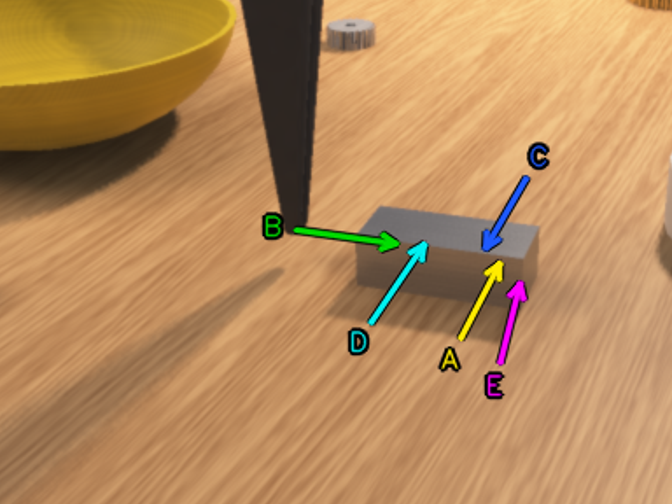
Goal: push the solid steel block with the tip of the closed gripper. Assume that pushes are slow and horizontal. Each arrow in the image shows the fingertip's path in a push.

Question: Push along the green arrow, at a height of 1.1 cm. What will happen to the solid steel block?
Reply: It slides along with almost no turn.

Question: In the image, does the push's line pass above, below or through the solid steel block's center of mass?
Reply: Through it

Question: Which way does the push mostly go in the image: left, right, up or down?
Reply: right

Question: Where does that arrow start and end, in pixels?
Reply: From (296, 229) to (396, 243)
